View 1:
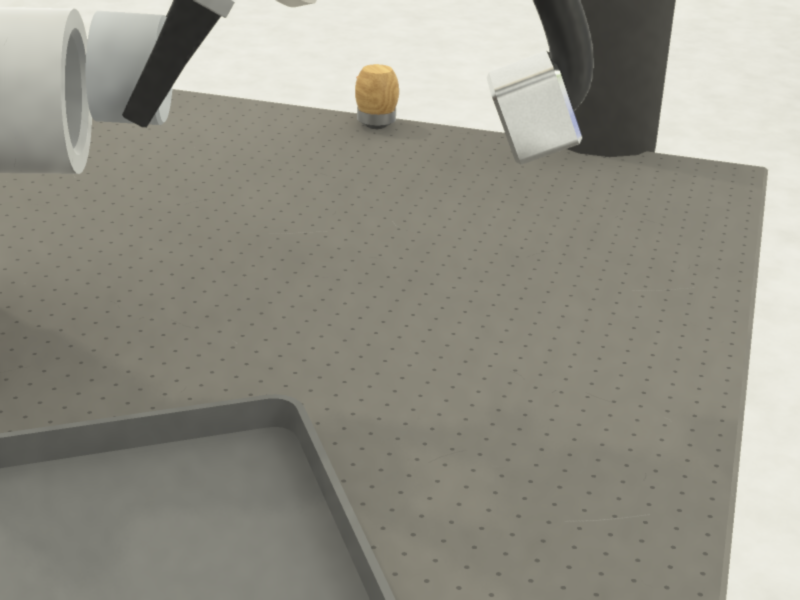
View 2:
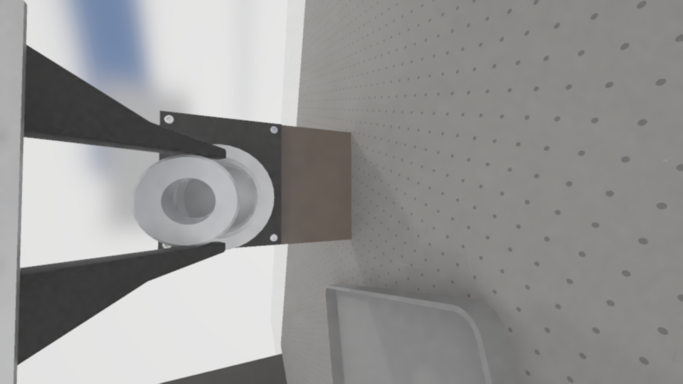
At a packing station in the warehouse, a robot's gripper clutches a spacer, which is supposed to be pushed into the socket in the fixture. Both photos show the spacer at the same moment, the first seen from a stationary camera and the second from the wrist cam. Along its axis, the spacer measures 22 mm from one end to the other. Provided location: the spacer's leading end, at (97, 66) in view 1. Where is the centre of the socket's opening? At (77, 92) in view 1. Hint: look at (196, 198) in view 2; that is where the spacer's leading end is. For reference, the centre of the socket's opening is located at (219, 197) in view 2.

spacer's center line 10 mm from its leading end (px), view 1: (129, 68)
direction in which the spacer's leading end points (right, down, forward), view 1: [-1.00, -0.06, -0.05]
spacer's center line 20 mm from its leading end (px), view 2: (190, 201)
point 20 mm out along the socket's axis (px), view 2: (215, 197)
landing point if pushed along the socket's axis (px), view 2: (198, 198)
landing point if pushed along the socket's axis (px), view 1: (74, 65)
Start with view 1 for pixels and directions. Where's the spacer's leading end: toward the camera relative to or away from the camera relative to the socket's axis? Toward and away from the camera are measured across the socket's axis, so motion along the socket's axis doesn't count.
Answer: toward
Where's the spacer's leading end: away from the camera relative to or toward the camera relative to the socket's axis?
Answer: toward
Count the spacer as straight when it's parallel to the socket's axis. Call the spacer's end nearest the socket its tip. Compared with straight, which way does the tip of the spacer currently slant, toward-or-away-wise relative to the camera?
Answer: Away from the camera
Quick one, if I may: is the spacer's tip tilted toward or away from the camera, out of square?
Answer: Away
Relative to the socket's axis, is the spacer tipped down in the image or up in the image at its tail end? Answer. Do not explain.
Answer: down
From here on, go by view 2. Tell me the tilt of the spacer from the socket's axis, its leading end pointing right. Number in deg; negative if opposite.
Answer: -2
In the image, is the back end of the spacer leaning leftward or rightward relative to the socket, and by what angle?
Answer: Rightward, 2°
